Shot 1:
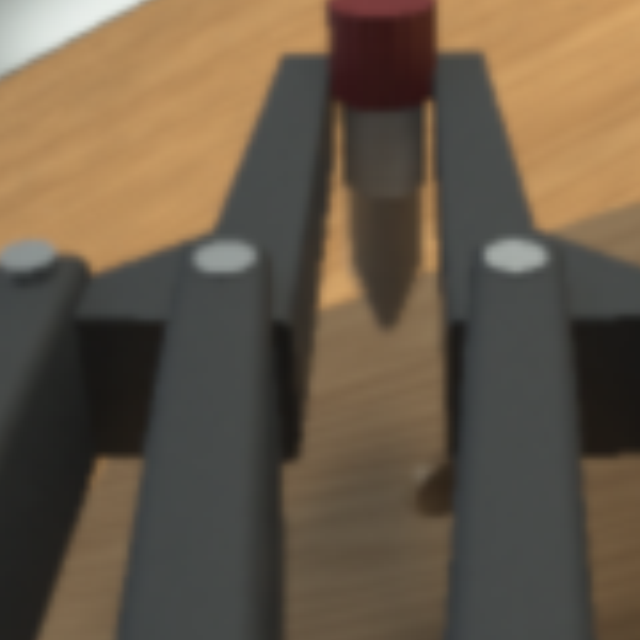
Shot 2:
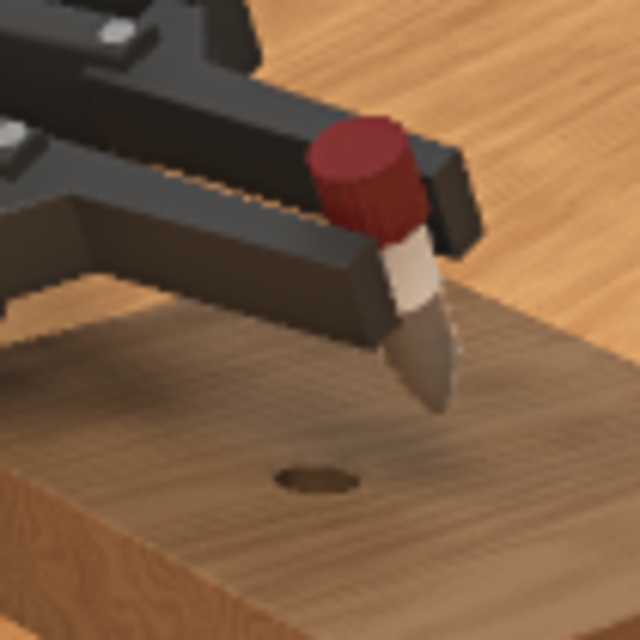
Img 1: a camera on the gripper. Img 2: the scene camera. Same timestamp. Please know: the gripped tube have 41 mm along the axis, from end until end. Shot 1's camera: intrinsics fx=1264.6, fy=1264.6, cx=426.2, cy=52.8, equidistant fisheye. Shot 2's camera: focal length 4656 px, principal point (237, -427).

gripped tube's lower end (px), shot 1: (387, 329)
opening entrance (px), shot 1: (453, 478)
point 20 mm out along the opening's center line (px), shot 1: (372, 343)
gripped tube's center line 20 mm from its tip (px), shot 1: (384, 179)
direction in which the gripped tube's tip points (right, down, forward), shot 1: [0.00, 0.94, 0.34]
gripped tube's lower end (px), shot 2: (440, 413)
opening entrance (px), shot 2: (317, 474)
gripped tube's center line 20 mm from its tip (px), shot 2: (400, 286)
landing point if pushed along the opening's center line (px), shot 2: (434, 509)
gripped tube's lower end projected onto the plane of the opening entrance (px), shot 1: (431, 405)

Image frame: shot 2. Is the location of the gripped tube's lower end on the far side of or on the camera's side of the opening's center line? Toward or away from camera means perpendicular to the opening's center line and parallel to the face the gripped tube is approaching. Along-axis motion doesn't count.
camera's side

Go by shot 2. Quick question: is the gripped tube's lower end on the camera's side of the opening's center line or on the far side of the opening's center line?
camera's side

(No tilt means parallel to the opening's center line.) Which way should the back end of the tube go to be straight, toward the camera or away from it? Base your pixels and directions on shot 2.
Away from the camera, by 20°.

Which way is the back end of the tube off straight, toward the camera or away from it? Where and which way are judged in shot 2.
Toward the camera, by 20°.

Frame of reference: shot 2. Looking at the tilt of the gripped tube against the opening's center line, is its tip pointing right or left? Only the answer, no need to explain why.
right

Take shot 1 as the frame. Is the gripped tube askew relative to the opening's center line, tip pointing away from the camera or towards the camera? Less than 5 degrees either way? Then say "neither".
away
